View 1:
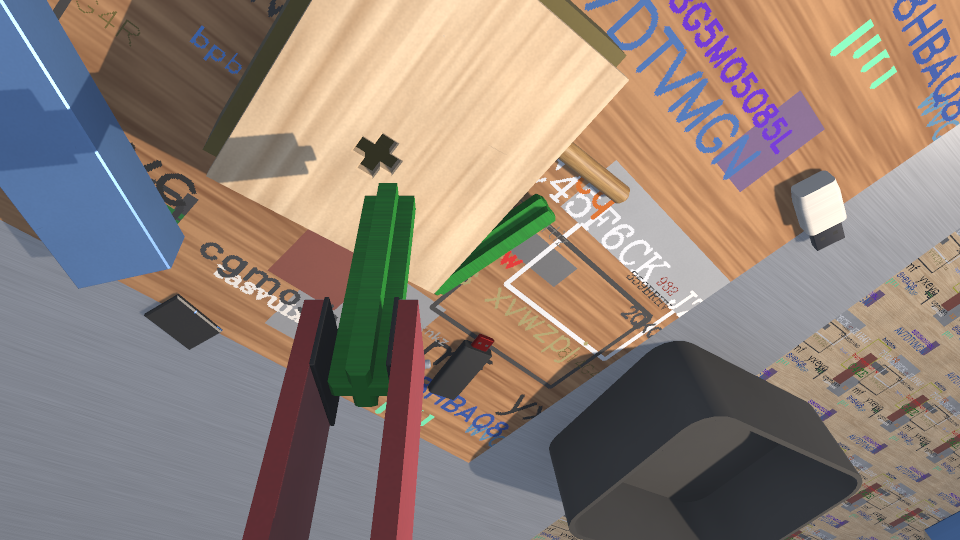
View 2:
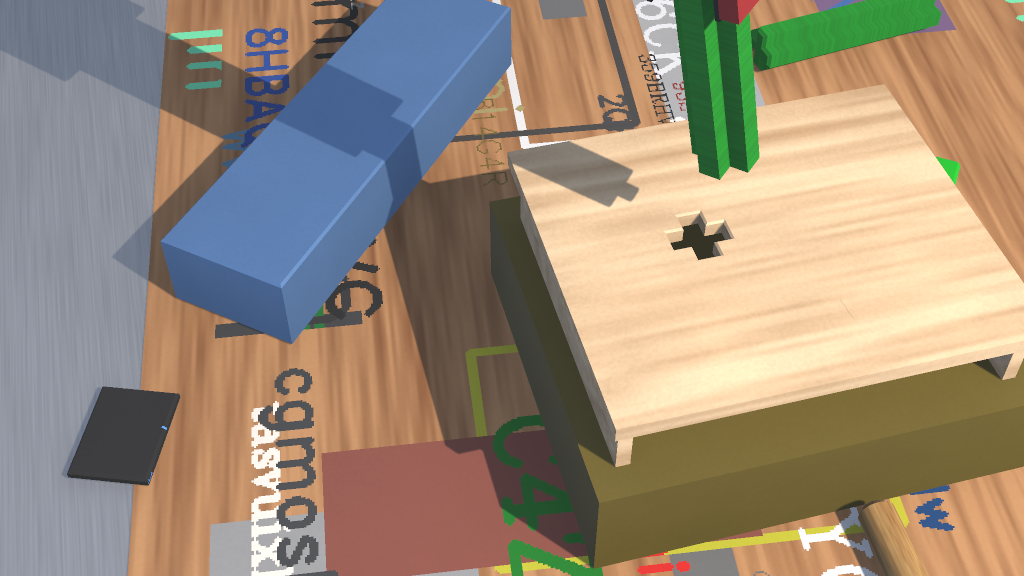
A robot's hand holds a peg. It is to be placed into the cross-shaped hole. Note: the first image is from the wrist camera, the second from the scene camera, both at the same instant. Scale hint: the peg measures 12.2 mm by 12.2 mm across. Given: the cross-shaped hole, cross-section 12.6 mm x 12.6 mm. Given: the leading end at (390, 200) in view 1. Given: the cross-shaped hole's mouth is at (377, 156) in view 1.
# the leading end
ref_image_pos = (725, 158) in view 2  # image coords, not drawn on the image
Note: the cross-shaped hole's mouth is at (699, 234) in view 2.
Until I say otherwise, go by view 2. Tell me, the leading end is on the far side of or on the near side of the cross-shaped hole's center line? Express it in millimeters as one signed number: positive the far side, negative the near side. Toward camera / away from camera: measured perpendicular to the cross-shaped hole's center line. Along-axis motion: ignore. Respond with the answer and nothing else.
-2
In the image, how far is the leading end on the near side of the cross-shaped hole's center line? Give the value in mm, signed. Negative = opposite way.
2
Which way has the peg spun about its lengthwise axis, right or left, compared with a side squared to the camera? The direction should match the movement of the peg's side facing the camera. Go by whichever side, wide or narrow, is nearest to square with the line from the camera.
left
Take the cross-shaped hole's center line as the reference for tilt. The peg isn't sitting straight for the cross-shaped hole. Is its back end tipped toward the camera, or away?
Toward
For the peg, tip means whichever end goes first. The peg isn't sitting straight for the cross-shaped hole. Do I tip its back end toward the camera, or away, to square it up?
Away
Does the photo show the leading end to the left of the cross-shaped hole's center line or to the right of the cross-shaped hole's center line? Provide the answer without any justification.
right
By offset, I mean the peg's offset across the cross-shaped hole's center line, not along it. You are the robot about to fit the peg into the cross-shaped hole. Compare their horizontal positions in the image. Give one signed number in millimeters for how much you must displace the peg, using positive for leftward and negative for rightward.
+3 mm
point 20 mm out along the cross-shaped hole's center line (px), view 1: (376, 193)
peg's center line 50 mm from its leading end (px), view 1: (365, 366)
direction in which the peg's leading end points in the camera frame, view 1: [0.00, -0.72, 0.69]
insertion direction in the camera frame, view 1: [-0.13, -0.61, 0.78]
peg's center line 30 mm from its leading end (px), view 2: (714, 38)
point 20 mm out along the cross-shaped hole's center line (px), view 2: (709, 163)
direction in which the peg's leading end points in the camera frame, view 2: [0.19, 0.63, 0.76]
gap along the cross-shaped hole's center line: 23 mm
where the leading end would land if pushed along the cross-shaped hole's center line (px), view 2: (712, 242)
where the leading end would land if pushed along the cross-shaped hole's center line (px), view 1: (389, 156)
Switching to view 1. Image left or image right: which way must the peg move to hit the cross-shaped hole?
Image left
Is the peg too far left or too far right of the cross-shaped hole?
right
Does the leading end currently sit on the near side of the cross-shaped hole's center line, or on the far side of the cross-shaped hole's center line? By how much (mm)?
0 mm
